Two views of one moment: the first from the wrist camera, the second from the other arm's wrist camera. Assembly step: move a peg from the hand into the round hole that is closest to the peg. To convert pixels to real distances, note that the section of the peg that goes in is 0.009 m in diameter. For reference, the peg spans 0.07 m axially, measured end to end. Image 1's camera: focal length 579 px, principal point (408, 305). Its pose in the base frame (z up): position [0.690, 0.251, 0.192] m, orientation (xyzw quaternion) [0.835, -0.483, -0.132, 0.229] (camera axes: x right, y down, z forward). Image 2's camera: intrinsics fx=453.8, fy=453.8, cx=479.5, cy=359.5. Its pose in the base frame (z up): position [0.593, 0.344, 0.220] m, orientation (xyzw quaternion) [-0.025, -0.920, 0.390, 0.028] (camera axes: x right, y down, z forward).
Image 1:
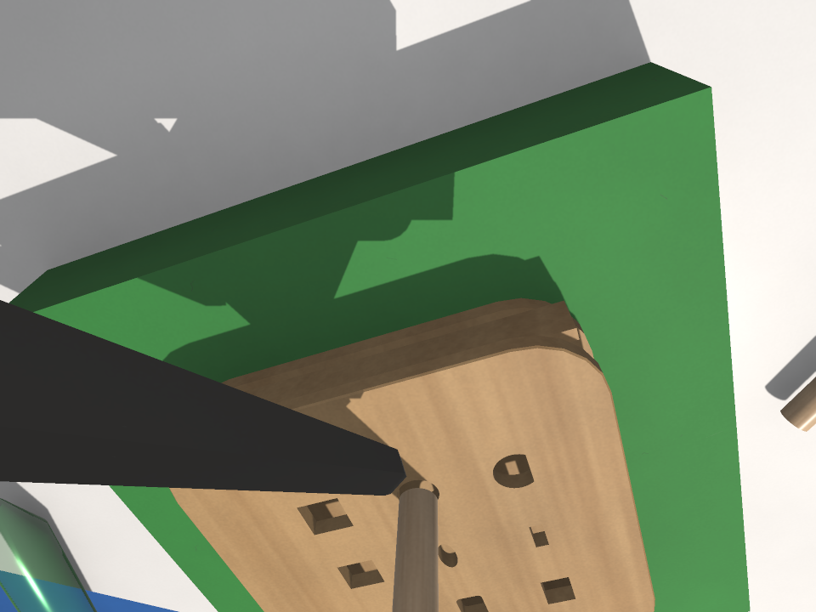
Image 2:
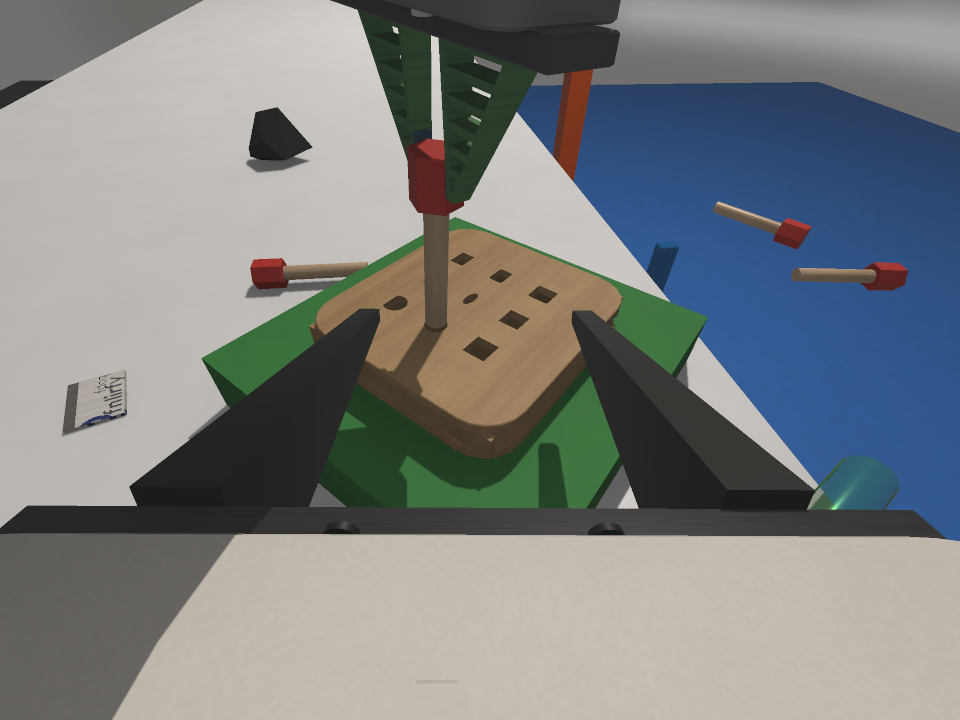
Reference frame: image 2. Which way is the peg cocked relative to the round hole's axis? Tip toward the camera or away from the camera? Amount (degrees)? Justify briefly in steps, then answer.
If it were straight, the peg would be seen about 51° from end-on
It's seen about 50° from end-on
Its rear end leans 51 - 50 = 1° toward the camera, so its tip points away from the camera
So: 1 deg away
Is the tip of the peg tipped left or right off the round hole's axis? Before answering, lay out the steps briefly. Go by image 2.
Tip at (436, 321)
50 mm back along its center line: (436, 208)
If it were straight, that would be at (431, 207)
The difference has a component of 5.3 px right
At about 2.95 px/mm, that's 5.3 / 2.95 = 1.8 mm
Its rear end leans asin(1.8 / 50) = 2° that way, so its tip points left
So: left
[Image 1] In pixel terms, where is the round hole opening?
(418, 494)
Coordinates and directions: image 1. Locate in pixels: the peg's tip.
(418, 501)
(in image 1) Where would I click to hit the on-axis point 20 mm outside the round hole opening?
(419, 571)
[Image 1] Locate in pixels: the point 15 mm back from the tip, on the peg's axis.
(416, 559)
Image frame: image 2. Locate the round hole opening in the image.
(435, 324)
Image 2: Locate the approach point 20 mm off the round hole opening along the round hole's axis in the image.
(434, 284)
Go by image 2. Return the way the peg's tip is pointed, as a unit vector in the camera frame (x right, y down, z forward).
[-0.07, 0.70, 0.71]
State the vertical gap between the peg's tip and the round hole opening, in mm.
1.7
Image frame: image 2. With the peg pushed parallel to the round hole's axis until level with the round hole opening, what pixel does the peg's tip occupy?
(436, 324)
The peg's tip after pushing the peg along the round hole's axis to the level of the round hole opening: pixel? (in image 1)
(418, 495)
